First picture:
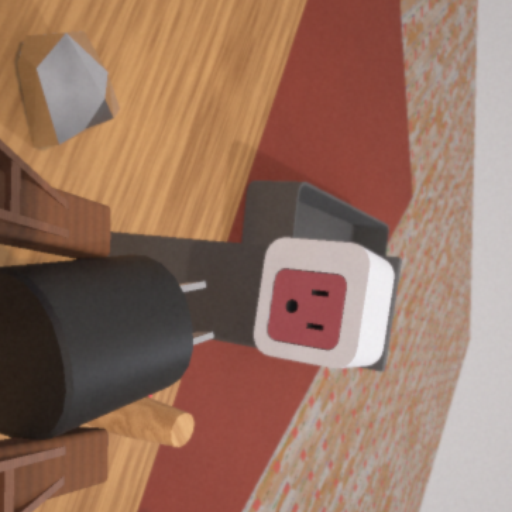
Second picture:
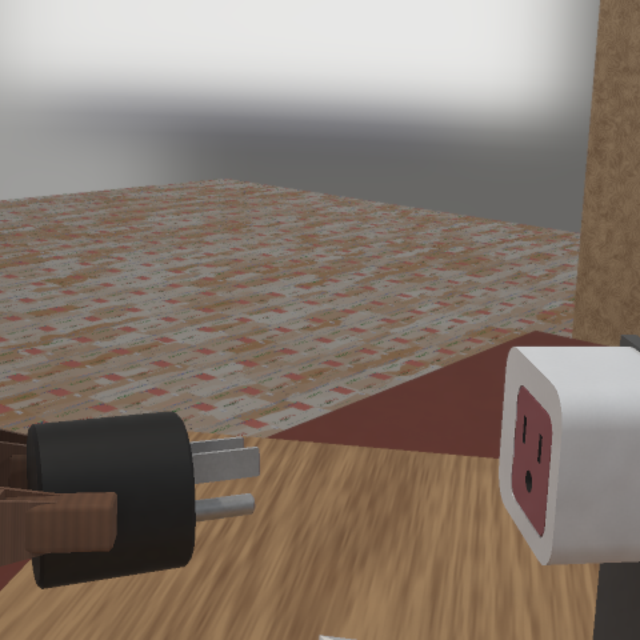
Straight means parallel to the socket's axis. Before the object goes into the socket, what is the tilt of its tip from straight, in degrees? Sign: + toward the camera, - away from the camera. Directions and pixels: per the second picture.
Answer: -13°
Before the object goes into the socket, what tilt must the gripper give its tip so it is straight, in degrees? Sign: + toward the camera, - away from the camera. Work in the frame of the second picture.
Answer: +13°
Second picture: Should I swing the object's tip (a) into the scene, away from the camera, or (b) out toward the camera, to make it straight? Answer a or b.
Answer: b
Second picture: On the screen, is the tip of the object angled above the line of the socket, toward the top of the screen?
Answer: Yes
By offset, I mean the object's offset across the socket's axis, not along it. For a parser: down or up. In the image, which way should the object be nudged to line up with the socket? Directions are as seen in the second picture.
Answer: up
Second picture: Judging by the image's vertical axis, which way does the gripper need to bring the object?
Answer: Up
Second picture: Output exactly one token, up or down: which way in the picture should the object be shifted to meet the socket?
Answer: up
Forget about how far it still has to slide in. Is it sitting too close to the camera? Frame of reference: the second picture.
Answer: Yes
